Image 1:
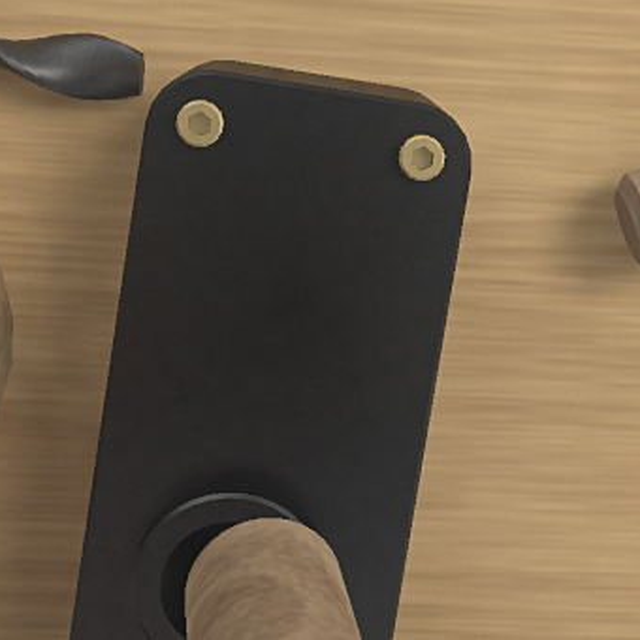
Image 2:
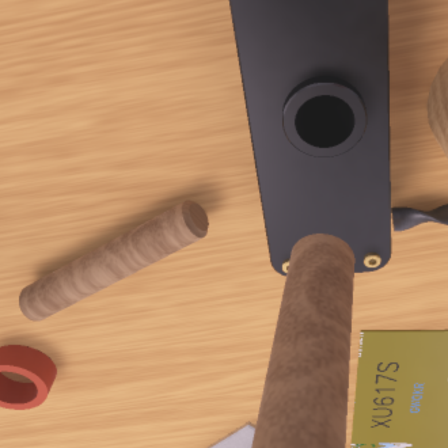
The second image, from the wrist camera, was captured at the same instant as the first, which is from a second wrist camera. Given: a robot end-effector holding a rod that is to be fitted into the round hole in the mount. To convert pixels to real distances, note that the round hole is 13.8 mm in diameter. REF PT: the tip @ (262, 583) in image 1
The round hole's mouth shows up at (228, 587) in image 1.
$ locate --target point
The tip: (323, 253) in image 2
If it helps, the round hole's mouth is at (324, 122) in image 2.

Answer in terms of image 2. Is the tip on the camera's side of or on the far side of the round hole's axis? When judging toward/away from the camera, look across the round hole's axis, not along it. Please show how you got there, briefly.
Image 2: tip at (323, 253), round hole at (324, 122)
Image 1: tip at (262, 583), round hole at (228, 587)
Let g be the gap along the axis, d the offset away from image 2's camera, and s the offset to the right in image 2
s ≈ -2.2 mm
In image 2 it looks 25.4 mm out along the axis: 0.48 g + 0.88 d + 0.02 s = 25.4
In image 1 it looks -0.6 mm out along the axis: 0.42 g - 0.91 d - 0.03 s = -0.6
Solving: g = 28.0 mm, d = 13.6 mm
So: Far side
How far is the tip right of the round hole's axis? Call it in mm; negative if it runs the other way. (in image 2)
-2.2
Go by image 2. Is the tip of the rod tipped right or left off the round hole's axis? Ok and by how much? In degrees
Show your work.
Tip at (323, 253)
30 mm back along its center line: (305, 395)
If it were straight, that would be at (331, 397)
The difference has a component of 25.7 px left
At about 6.91 px/mm, that's 25.7 / 6.91 = 3.7 mm
Its rear end leans asin(3.7 / 30) = 7° that way, so its tip points right
So: 7° right
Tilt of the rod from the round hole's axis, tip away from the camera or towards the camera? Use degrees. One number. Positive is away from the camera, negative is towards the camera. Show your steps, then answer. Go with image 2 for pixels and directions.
Tip at (323, 253)
30 mm back along its center line: (305, 395)
If it were straight, that would be at (331, 397)
The difference has a component of 2.6 px towards the camera
At about 4.36 px/mm, that's 2.6 / 4.36 = 0.6 mm
Its rear end leans asin(0.6 / 30) = 1° that way, so its tip points away from the camera
So: 1
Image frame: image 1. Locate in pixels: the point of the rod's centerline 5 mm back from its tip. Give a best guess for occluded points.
(268, 614)
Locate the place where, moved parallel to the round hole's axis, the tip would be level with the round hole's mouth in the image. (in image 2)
(318, 172)
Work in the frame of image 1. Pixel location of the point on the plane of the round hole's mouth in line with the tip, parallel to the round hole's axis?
(272, 461)
